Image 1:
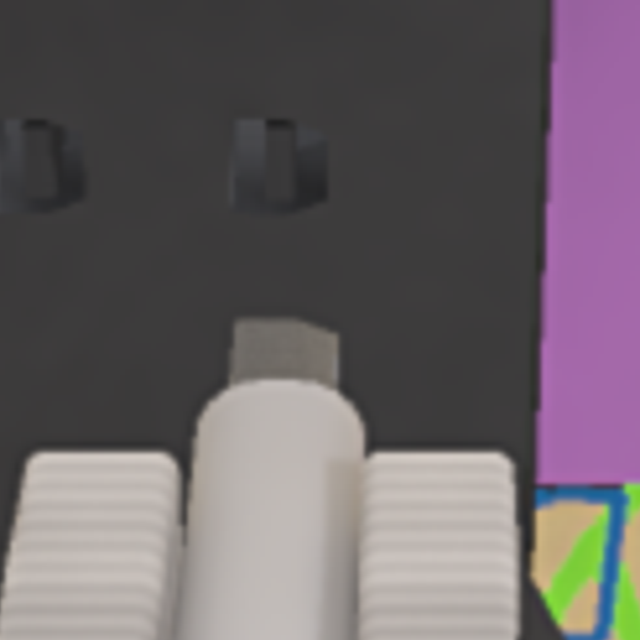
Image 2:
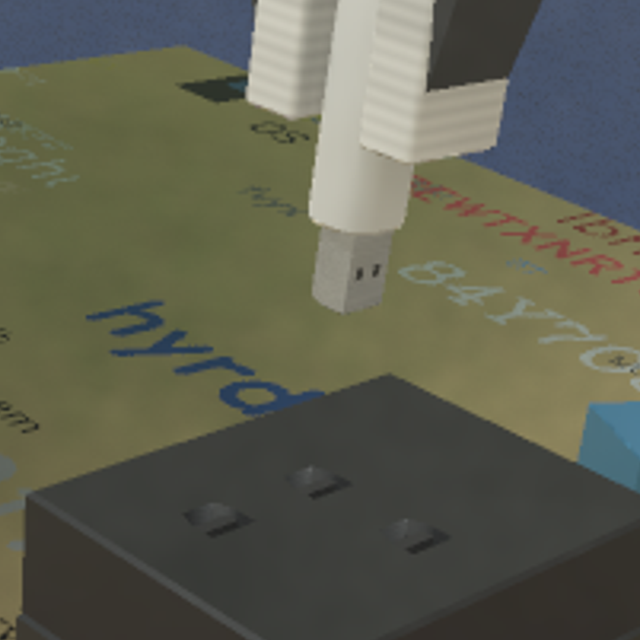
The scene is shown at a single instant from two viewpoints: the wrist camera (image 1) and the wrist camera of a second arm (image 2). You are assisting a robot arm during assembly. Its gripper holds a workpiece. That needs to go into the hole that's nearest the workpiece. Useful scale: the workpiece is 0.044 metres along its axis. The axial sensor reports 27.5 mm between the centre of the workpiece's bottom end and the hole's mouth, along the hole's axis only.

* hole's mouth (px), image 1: (279, 168)
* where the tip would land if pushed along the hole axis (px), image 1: (296, 196)
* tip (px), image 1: (287, 366)
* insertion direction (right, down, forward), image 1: [-0.01, -0.45, 0.89]
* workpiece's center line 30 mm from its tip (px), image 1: (270, 613)
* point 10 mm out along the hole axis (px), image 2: (323, 420)

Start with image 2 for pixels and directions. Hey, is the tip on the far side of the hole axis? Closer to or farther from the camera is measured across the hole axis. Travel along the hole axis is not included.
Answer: yes

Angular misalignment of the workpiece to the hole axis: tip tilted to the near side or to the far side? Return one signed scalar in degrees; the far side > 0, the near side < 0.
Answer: -1
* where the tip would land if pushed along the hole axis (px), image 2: (322, 473)
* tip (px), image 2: (343, 301)
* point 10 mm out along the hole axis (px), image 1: (275, 224)
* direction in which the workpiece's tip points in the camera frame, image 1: [0.00, -0.48, 0.88]

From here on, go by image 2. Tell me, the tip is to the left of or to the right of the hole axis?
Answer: right

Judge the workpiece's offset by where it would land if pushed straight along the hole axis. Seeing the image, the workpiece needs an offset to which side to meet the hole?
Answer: The left
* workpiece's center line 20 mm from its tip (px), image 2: (364, 164)
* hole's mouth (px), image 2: (316, 481)
